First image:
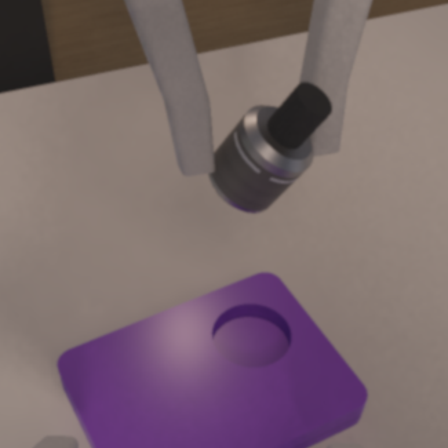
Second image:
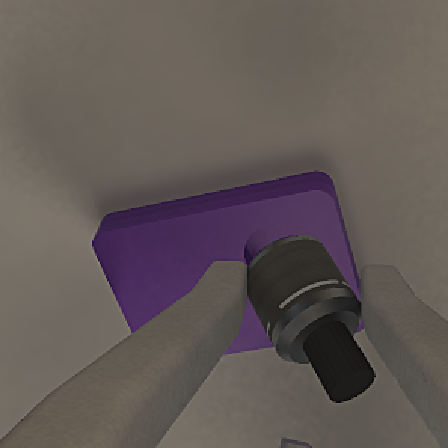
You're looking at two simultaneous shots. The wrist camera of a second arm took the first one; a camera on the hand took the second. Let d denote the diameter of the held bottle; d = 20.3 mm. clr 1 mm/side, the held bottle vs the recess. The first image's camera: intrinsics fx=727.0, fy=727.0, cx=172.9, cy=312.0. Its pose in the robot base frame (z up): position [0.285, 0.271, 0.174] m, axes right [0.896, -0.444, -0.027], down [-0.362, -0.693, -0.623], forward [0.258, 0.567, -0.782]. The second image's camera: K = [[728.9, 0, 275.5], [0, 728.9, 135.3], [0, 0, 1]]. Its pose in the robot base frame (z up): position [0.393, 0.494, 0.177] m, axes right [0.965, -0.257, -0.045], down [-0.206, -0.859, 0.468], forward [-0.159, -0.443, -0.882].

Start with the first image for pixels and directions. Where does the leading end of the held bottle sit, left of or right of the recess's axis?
left

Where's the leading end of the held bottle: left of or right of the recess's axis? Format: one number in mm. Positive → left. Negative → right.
+7

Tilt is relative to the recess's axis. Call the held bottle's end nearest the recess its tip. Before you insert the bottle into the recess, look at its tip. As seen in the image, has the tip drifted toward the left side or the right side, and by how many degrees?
The left side, 30 degrees

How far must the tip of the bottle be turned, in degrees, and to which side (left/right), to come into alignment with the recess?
30 degrees, right

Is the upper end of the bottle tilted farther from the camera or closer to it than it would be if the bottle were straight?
closer

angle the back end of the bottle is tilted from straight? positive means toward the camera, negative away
+4°

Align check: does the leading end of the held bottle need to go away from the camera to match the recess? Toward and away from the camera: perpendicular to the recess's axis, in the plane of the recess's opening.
no

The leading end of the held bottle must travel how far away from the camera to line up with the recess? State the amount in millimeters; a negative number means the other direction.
-23
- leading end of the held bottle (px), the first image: [236, 185]
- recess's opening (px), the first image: [251, 334]
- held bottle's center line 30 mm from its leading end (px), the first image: [305, 109]
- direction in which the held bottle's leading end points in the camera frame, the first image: [-0.46, 0.46, 0.76]
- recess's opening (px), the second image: [283, 254]
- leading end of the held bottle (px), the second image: [280, 261]
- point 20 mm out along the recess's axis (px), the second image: [280, 301]
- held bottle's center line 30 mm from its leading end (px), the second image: [343, 370]
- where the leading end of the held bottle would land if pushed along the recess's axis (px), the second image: [285, 182]
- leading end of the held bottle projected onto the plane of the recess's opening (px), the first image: [232, 271]

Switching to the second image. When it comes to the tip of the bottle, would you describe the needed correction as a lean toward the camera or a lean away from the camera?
Away
